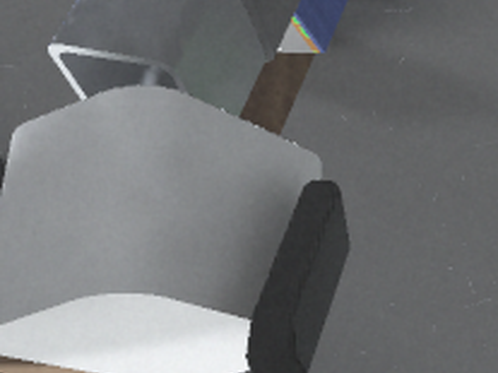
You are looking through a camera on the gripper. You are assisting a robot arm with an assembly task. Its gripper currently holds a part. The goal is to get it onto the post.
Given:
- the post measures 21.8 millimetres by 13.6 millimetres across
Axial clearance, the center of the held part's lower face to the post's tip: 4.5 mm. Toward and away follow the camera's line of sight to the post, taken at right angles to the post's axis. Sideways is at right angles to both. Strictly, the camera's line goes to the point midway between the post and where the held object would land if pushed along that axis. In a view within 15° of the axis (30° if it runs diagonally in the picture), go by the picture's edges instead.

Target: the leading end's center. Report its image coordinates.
(177, 149)

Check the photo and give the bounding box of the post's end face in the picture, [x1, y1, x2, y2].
[41, 41, 225, 160]

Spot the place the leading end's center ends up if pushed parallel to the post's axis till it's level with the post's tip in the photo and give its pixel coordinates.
(194, 115)

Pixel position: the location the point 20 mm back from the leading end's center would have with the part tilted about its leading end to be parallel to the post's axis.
(90, 326)

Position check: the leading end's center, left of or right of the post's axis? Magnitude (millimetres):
right, 6 mm

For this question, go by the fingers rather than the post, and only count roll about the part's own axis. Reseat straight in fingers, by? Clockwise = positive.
+28°

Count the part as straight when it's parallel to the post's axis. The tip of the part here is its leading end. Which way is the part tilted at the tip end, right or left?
Left

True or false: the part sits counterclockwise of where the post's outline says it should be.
True.

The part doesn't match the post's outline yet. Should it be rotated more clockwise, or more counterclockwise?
It should be rotated more clockwise.
